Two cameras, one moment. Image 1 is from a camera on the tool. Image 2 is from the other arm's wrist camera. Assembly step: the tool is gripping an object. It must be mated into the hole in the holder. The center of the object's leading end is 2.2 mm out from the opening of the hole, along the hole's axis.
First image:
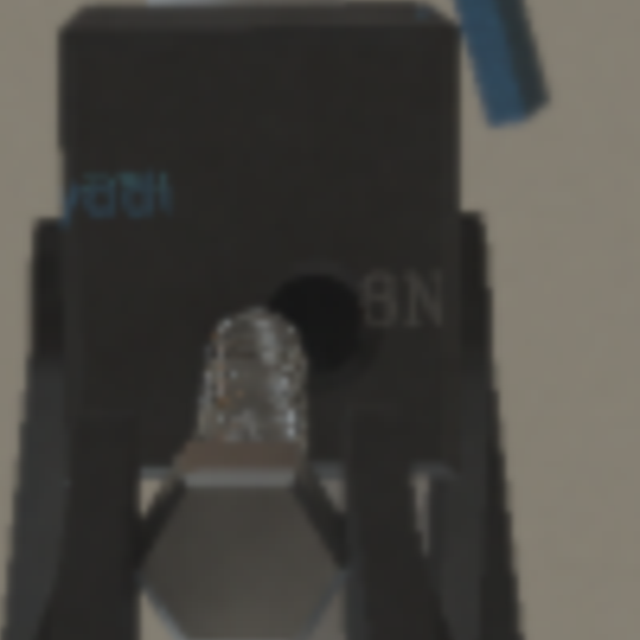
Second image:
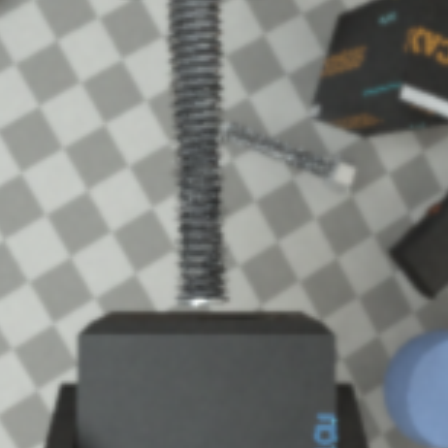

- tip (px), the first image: (255, 355)
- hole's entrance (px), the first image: (315, 327)
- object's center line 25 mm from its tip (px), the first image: (249, 438)
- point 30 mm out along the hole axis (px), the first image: (328, 401)
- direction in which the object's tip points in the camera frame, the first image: [0.03, -0.19, 0.98]
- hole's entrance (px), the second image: (238, 317)
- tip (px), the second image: (202, 302)
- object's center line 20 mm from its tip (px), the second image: (198, 159)
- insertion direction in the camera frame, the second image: [0.00, 1.00, 0.02]
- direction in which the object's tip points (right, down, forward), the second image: [0.03, 1.00, 0.08]
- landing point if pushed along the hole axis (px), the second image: (202, 318)
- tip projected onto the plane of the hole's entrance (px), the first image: (255, 350)

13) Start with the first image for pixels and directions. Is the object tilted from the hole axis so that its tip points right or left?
right

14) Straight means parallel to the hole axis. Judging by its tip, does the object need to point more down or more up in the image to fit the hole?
down

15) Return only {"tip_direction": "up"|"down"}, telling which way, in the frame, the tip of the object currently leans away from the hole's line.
{"tip_direction": "up"}

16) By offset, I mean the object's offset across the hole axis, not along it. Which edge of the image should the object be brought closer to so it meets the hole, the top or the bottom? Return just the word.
top

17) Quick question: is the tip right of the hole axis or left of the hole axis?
left

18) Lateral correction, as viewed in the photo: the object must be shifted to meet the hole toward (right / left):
Right

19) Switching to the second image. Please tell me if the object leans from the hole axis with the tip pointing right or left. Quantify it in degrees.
1.6° right
